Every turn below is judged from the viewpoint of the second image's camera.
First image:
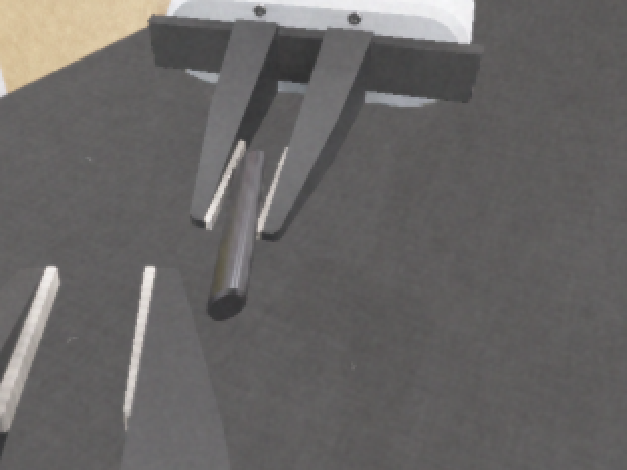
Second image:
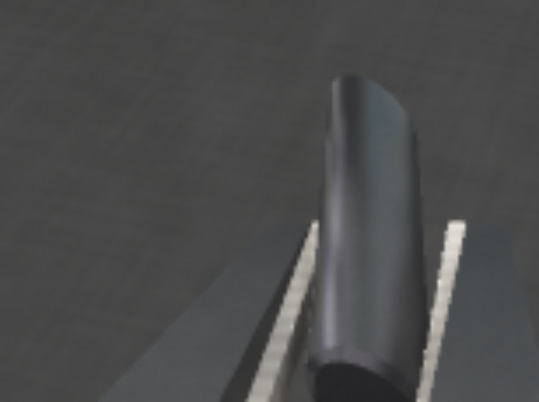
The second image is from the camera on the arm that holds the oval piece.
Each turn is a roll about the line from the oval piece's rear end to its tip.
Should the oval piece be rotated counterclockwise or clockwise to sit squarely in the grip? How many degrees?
Clockwise, 29°
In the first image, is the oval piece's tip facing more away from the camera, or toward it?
Toward
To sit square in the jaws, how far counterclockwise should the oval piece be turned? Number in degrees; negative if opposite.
-29
